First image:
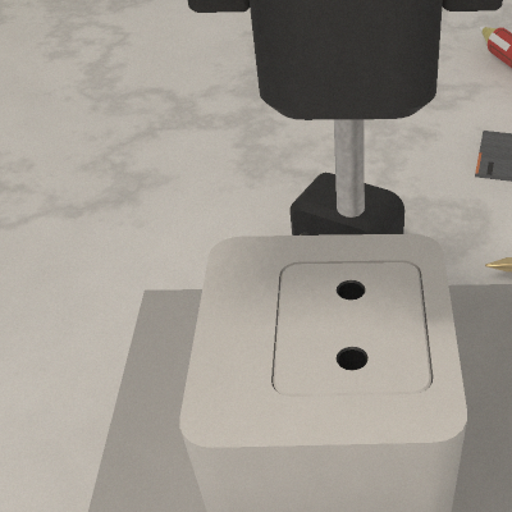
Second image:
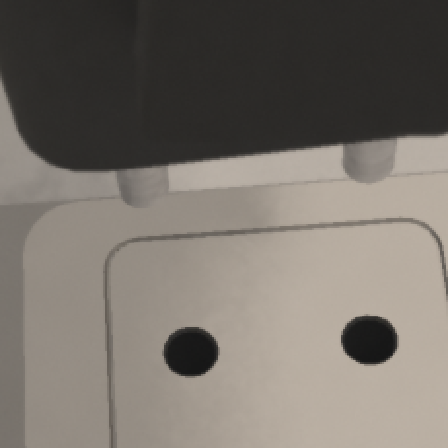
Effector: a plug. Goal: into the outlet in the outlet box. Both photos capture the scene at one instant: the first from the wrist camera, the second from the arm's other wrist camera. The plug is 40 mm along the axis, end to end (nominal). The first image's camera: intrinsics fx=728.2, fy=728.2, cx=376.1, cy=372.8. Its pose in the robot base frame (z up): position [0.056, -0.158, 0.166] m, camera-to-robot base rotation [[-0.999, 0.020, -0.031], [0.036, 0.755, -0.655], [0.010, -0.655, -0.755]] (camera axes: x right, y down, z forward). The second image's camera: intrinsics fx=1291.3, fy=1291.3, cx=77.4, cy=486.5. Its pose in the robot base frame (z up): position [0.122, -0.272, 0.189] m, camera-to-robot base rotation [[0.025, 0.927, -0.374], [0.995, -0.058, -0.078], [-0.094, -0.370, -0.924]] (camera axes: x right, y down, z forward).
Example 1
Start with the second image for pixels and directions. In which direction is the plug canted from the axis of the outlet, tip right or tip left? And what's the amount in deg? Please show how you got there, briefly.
Tip at (255, 178)
10 mm back along its center line: (251, 103)
If it were straight, that would be at (259, 102)
The difference has a component of 7.8 px left
At about 12.83 px/mm, that's 7.8 / 12.83 = 0.6 mm
Its back end leans asin(0.6 / 10) = 3° that way, so its tip points right
Final answer: 3° right
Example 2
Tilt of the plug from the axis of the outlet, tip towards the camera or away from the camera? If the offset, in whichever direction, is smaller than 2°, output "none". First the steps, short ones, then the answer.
If it were straight, the plug would be seen about 35° from end-on
It's seen about 35° from end-on
Its back end leans 35 - 35 = 0°
Final answer: none
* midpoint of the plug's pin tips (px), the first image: (350, 180)
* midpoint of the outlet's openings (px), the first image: (351, 322)
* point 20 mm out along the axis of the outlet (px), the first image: (349, 242)
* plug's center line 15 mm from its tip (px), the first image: (348, 93)
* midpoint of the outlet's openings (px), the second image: (279, 345)
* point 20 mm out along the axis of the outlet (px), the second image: (290, 244)
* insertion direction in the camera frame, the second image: [0.09, 0.37, 0.92]
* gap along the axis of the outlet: 30.4 mm
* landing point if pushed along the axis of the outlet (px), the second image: (245, 345)
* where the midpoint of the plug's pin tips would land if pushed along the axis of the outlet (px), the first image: (352, 309)
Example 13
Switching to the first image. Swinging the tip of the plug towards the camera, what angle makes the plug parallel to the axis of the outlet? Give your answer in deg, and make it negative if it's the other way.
-4
